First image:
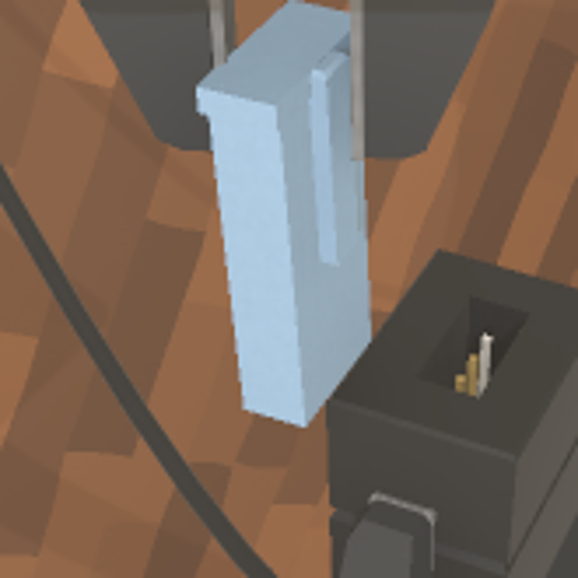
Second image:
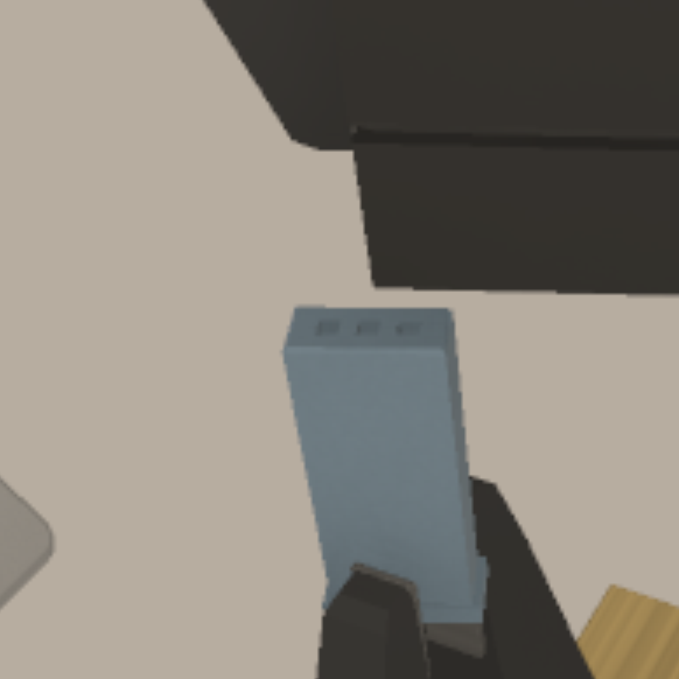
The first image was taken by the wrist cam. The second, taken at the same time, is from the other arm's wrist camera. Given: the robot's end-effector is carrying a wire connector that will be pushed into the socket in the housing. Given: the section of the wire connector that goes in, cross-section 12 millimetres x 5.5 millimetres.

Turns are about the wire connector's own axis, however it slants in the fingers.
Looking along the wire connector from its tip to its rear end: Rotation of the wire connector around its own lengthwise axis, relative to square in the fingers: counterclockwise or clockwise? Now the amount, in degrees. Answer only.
Counterclockwise, 23°
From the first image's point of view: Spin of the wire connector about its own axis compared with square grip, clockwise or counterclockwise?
Clockwise
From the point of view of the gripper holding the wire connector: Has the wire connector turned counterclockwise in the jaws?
No
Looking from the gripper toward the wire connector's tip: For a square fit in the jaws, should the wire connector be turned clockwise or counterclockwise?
Counterclockwise
